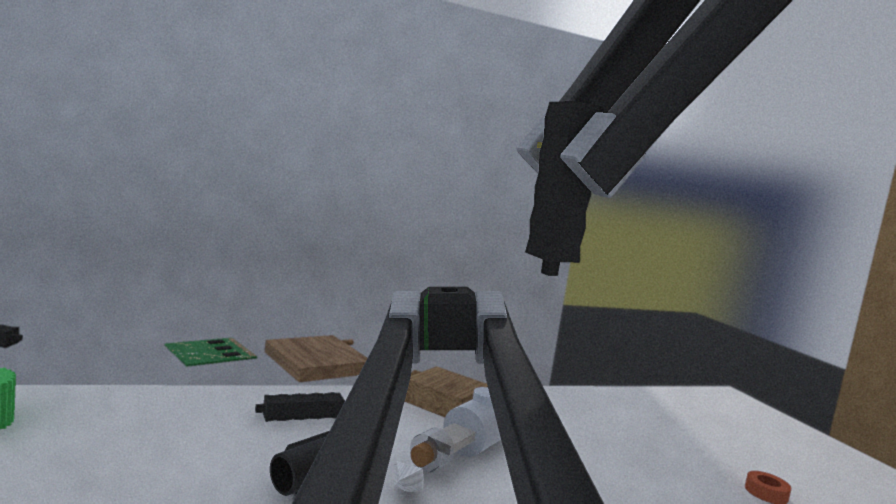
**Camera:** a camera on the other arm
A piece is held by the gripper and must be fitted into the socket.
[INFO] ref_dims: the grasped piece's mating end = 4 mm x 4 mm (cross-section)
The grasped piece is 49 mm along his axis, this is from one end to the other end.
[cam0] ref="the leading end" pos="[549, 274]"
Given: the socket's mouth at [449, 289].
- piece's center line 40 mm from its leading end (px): [571, 135]
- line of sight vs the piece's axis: 79.5°

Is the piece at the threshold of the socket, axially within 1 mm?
no
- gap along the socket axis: 4.0 mm
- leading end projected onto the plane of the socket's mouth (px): [548, 287]

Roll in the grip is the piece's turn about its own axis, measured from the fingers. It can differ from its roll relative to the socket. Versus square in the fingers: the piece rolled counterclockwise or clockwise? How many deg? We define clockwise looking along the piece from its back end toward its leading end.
Unclear from this view: somewhere between 9.0° clockwise and 24.0° counterclockwise. I'd look again from closer, or from another side.

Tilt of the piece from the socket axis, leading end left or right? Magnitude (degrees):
left, 7.0°

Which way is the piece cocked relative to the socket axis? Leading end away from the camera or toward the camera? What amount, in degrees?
toward, 1.1°

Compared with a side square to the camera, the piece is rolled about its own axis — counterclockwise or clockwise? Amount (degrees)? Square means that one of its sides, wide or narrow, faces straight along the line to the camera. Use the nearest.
Can't tell exactly from this view: somewhere between 24.0° counterclockwise and 58.0° counterclockwise. I'd look again from closer, or from another side.

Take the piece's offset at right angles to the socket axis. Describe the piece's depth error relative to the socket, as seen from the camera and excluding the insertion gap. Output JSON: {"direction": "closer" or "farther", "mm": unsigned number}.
{"direction": "farther", "mm": 4.8}

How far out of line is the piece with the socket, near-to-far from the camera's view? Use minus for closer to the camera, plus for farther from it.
+4.8 mm

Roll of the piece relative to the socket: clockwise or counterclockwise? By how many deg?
Unclear from this view: somewhere between 8.0° counterclockwise and 42.0° counterclockwise. I'd look again from closer, or from another side.
